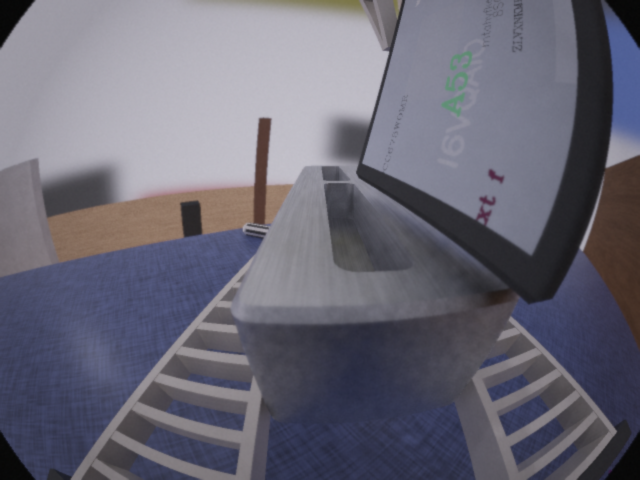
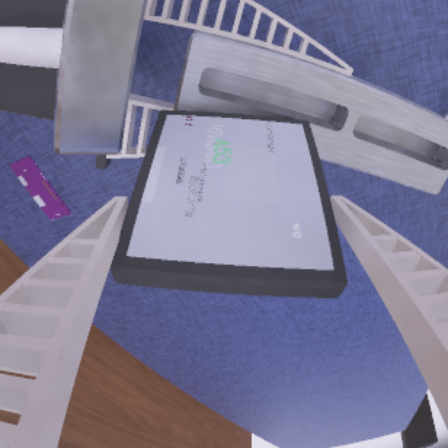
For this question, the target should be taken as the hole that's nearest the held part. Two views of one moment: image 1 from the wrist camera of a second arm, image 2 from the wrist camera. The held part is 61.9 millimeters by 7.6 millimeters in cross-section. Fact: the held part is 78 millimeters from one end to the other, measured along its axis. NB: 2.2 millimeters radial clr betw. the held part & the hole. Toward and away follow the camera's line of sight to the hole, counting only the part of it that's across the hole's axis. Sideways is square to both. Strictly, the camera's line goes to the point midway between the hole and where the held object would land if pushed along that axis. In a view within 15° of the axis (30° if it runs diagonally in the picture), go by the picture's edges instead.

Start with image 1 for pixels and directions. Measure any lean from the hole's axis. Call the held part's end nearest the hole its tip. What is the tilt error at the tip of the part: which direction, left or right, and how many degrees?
Left, 14.3°
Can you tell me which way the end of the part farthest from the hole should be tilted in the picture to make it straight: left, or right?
Left
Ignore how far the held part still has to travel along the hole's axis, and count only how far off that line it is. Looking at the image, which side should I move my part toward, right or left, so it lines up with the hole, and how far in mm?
Left, 16.3 mm
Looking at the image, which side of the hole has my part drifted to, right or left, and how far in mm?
Right, 16.3 mm
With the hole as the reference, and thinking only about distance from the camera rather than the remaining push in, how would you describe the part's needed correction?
Further from the camera
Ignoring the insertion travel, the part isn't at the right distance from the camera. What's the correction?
Move it farther from the camera.
